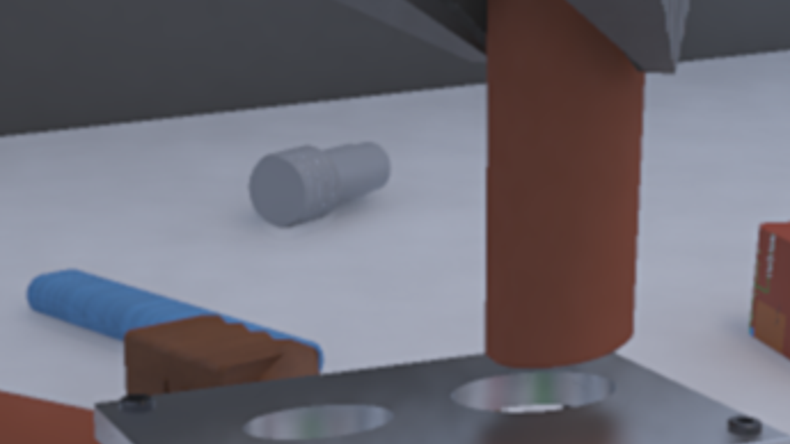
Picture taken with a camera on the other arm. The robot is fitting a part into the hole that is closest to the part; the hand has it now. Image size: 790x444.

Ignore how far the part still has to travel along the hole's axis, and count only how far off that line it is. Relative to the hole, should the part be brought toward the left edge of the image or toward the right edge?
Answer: It should be brought toward the left edge.
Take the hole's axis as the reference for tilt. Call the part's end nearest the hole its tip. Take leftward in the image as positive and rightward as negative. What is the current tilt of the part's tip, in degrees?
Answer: -2°
